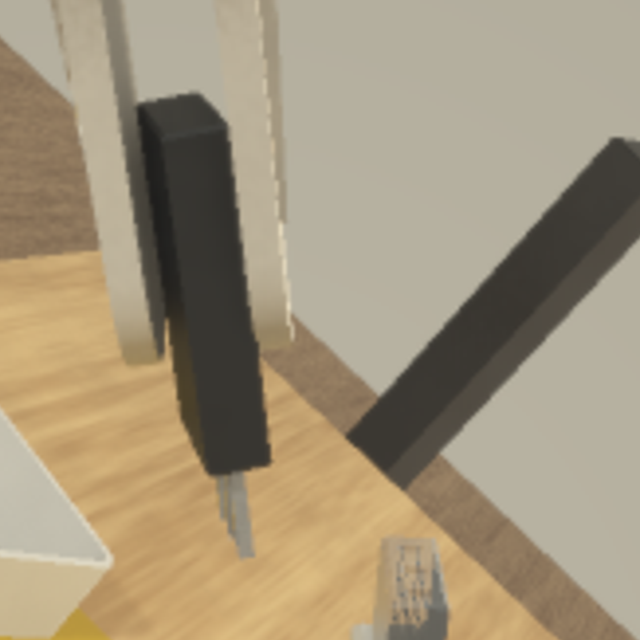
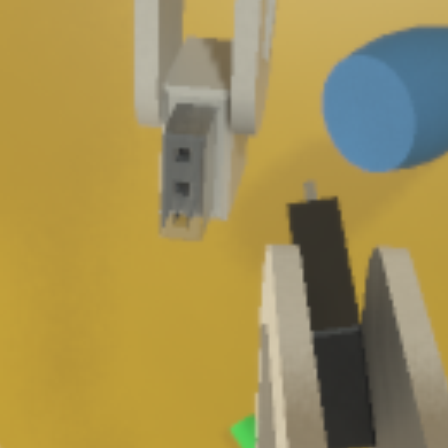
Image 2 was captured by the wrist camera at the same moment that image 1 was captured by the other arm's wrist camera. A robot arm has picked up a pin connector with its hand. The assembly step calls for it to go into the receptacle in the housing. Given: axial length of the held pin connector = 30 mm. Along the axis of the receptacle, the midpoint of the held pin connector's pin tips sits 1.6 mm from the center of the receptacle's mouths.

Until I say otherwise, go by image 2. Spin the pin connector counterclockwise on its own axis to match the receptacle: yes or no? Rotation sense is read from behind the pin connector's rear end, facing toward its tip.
no

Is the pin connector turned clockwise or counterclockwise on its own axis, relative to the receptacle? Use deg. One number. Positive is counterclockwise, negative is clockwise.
11

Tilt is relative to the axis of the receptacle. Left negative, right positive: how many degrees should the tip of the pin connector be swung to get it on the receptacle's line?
9°

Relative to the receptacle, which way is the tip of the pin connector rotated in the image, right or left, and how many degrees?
Left, 9 degrees

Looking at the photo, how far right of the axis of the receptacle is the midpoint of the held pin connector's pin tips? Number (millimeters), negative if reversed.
12.9

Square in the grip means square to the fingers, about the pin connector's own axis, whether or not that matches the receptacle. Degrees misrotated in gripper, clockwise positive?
-11°

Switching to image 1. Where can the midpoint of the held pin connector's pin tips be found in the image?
(237, 536)

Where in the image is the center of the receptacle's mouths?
(414, 568)

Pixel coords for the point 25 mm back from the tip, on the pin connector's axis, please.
(191, 188)

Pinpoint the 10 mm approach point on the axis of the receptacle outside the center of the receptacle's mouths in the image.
(428, 438)

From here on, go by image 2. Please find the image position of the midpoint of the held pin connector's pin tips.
(314, 219)

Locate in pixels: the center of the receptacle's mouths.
(181, 190)

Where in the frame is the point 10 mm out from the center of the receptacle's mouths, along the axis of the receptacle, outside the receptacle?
(163, 235)

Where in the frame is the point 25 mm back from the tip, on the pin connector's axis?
(335, 360)

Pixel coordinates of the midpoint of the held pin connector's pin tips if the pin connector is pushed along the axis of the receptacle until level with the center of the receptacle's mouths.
(315, 212)

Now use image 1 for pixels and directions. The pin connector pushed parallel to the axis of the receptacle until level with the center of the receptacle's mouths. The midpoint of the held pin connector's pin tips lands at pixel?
(236, 555)

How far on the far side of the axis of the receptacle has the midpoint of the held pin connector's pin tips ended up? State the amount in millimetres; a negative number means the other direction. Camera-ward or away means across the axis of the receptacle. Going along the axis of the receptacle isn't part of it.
0.1
